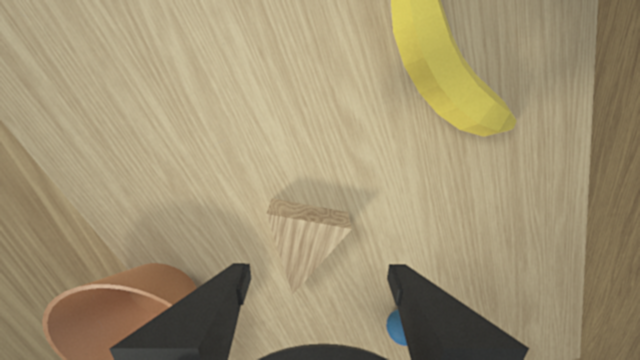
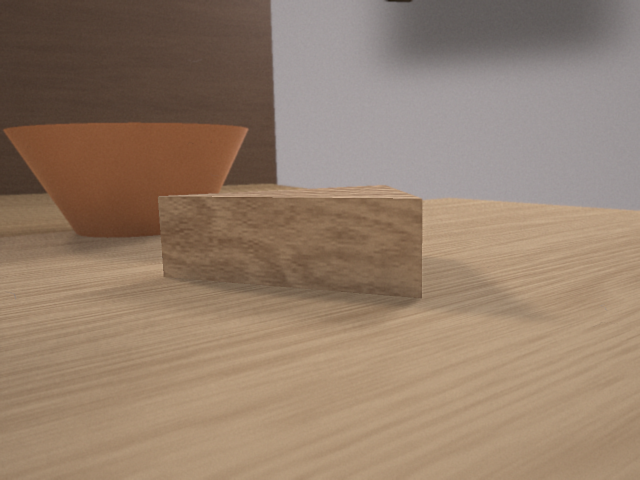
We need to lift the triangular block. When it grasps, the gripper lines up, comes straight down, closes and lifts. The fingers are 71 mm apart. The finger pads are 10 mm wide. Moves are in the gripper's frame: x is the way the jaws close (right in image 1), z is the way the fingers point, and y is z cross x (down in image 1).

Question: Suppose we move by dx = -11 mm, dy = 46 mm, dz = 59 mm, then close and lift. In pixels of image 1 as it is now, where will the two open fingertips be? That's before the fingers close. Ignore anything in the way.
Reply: (259, 263) and (348, 263)

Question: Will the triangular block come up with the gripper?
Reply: No

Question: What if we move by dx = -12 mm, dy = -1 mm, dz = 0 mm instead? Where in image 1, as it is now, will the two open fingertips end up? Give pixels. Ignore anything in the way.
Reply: (226, 268) and (363, 269)

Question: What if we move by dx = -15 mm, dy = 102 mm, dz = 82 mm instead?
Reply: (265, 292) and (338, 292)

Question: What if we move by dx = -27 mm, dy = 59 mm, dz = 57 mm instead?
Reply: (241, 277) and (328, 277)
